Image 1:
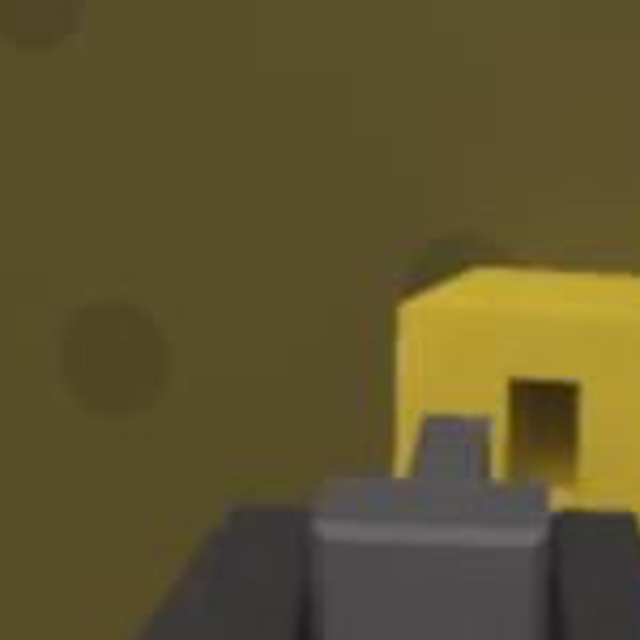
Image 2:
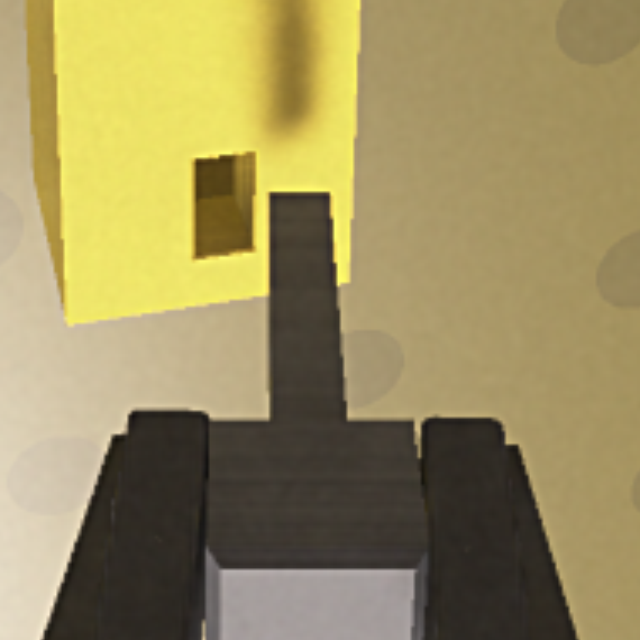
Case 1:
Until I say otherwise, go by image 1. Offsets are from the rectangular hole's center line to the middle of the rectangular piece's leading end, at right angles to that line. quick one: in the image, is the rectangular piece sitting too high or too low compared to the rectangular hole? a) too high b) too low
b
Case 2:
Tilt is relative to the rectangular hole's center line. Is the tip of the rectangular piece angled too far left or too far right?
Too far left
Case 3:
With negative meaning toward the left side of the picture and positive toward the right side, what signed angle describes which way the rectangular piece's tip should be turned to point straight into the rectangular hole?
+13.6°
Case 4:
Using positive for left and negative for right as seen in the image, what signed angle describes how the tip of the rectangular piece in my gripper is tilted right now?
13.6°
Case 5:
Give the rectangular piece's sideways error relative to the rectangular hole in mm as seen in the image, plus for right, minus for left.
-5.1 mm
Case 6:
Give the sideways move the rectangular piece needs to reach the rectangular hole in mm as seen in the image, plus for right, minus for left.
+5.1 mm
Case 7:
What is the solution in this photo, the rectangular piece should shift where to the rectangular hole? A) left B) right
B
